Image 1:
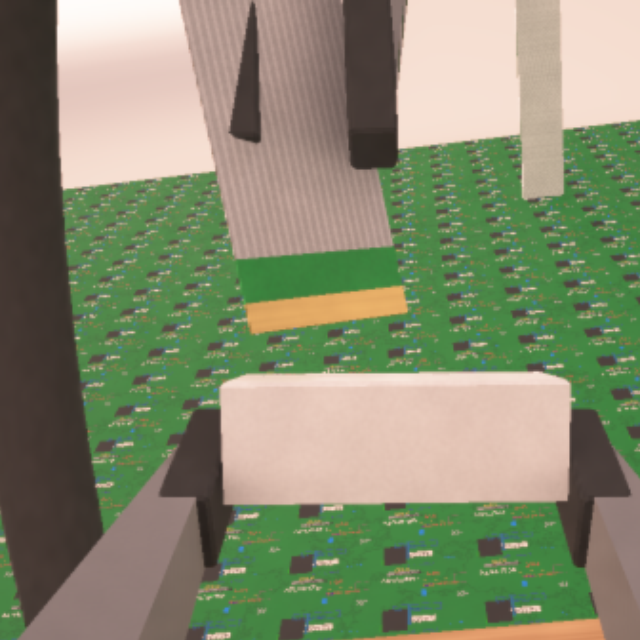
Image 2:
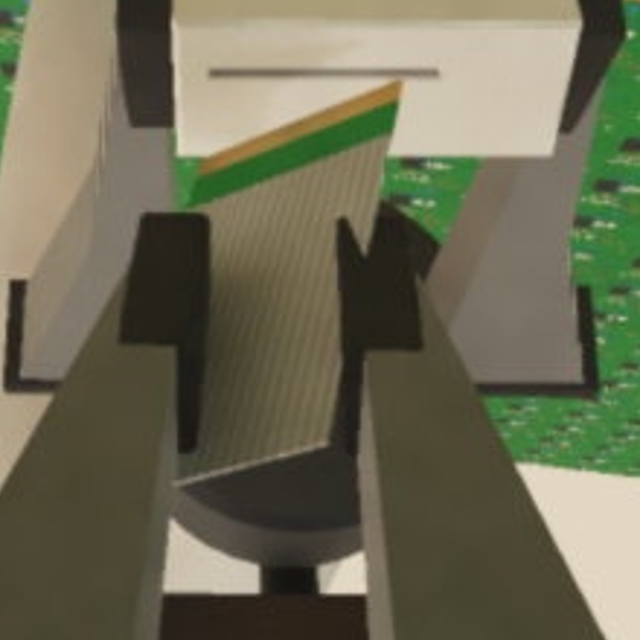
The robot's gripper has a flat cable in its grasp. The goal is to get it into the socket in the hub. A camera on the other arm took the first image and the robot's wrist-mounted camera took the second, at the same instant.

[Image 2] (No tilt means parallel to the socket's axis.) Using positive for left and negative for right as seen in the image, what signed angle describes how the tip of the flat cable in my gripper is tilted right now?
-11°
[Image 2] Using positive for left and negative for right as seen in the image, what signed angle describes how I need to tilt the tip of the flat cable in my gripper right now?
11°
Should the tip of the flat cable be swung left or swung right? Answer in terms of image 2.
It should be swung left.
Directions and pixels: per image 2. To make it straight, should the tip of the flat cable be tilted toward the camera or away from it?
The tip should be tilted 7° toward the camera.
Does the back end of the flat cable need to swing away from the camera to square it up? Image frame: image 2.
Yes
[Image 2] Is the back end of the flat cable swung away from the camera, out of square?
No
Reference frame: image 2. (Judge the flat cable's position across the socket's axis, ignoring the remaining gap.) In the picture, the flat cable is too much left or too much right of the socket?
Too much left
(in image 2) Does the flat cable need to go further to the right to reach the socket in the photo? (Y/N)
Y
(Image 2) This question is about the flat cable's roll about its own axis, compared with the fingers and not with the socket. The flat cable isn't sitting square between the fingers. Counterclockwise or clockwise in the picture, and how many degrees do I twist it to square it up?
Clockwise, 32°
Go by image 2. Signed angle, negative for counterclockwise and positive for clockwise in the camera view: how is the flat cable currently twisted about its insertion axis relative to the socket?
-33°
